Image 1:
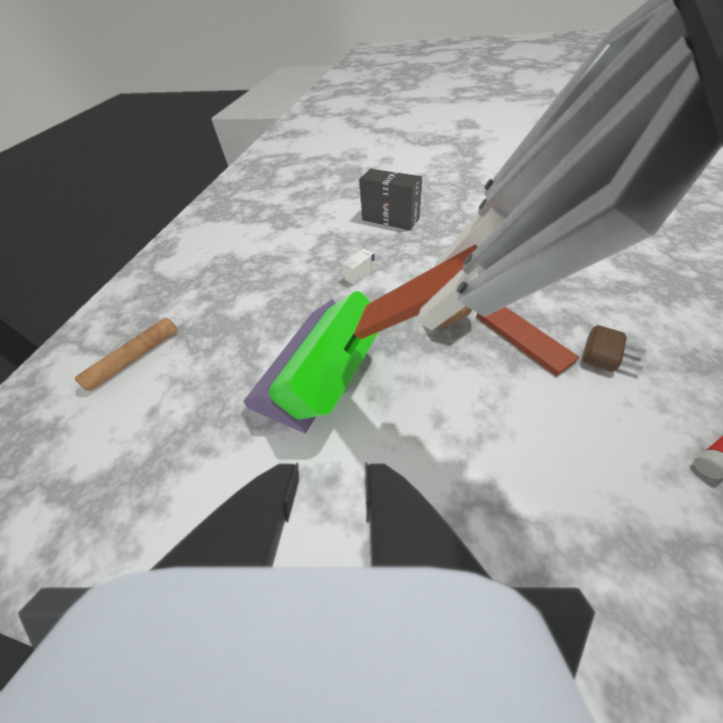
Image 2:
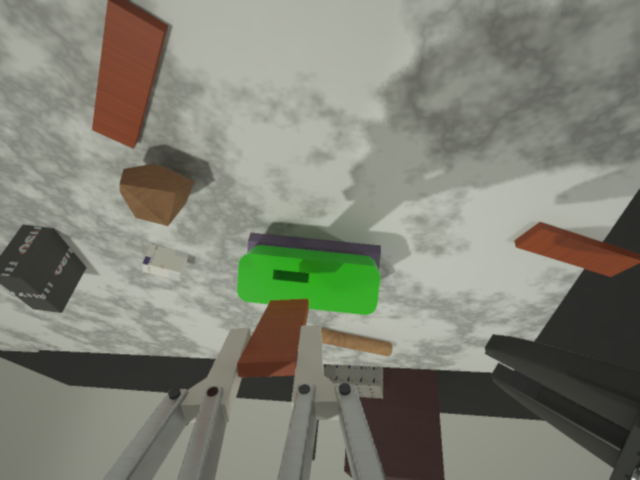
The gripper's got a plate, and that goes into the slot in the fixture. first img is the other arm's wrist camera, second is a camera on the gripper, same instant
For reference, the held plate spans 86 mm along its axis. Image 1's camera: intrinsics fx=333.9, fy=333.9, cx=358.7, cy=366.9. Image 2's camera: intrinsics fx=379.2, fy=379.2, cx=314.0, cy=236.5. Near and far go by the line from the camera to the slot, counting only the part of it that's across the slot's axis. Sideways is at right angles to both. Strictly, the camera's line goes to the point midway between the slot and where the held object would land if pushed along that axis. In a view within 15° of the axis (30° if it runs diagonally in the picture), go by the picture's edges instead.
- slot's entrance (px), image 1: [355, 340]
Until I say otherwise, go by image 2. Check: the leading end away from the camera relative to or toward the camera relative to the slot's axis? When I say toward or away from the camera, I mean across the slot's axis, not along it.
away
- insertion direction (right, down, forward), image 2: [0.07, -0.14, 0.99]
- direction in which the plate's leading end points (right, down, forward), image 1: [-0.58, 0.18, 0.79]
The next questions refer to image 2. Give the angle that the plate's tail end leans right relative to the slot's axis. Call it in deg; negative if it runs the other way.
1
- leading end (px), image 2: [289, 304]
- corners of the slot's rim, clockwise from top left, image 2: [273, 269], [309, 273], [308, 283], [272, 279]
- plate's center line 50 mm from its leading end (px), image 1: [417, 295]
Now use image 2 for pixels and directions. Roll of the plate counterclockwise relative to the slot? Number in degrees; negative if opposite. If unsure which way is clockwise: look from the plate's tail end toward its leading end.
9
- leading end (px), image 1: [363, 322]
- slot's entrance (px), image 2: [290, 276]
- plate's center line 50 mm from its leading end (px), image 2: [278, 334]
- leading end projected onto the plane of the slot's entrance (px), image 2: [294, 292]
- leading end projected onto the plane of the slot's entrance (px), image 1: [342, 333]
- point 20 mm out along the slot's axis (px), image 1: [371, 332]
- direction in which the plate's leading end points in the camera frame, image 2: [0.05, -0.14, 0.99]
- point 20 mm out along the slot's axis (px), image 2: [286, 283]
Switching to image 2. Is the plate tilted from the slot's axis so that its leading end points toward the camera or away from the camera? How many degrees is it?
away, 1°
